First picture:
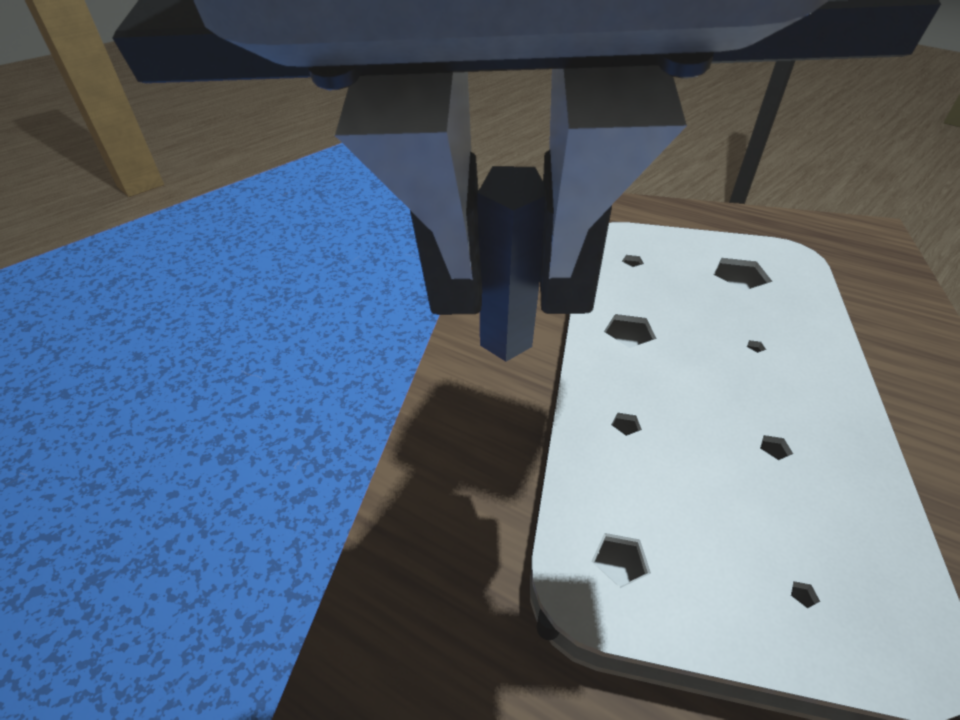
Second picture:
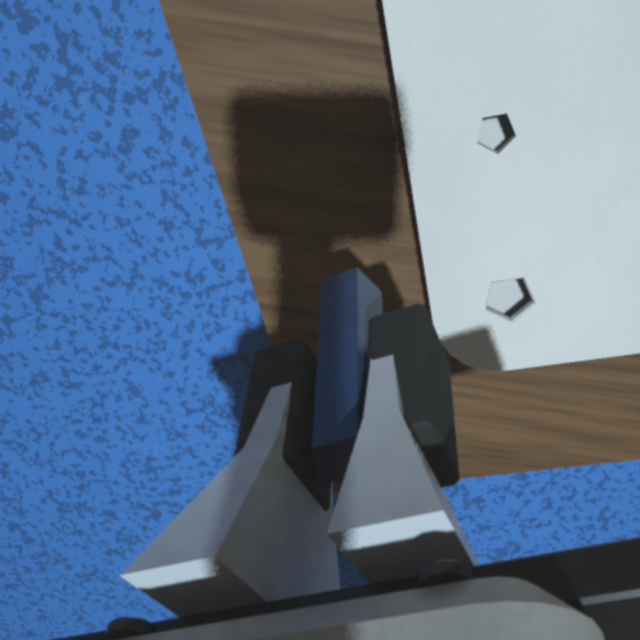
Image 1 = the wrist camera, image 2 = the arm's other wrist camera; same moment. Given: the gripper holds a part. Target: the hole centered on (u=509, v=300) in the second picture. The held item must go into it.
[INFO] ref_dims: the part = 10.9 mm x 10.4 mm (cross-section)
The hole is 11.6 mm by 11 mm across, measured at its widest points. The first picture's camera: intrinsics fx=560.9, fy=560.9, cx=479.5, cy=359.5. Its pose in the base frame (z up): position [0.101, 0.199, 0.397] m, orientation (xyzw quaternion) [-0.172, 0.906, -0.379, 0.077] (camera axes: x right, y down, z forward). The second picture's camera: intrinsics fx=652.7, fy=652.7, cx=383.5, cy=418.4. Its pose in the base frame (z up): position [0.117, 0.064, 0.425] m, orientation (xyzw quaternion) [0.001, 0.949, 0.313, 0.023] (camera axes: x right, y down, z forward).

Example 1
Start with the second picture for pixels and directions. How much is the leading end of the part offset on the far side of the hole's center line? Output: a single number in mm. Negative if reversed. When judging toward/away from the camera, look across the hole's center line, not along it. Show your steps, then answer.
The second picture: tip at (349, 293), hole at (509, 300)
The first picture: tip at (506, 339), hole at (621, 558)
Let g be the gap along the axis, d the offset away from the second picture's camera, and s the offset to the right in the second picture
s ≈ -32.6 mm
In the second picture it looks -8.7 mm out along the axis: 0.46 g + 0.87 d + 0.19 s = -8.7
In the first picture it looks 31.3 mm out along the axis: 0.48 g - 0.86 d + 0.17 s = 31.3
Solving: g = 36.8 mm, d = -22.3 mm
=> -22.3

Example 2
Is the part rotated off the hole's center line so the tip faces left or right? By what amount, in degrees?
Left, 3 degrees

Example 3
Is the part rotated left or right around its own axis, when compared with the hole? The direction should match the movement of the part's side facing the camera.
Left

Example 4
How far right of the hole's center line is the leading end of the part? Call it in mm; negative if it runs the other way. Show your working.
Tip at (349, 293), hole at (509, 300)
Gap along the axis ≈ 36.7 mm
Pushed straight in, it lands at (363, 221)
Its miss has a component of 140.4 px left
Scale that way ≈ 4.31 px/mm
Offset = 140.4 / 4.31 = 32.6 mm
=> -32.6

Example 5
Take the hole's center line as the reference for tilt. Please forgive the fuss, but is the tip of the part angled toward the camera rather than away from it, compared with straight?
Yes

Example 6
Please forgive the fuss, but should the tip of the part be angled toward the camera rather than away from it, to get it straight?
No
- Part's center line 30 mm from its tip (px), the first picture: (511, 231)
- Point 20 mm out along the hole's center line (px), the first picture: (638, 510)
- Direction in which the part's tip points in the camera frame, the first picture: [0.01, 0.57, 0.82]
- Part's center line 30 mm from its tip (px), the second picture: (348, 413)
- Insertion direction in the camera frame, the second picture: [0.04, -0.60, 0.80]
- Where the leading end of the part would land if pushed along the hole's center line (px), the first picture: (502, 445)
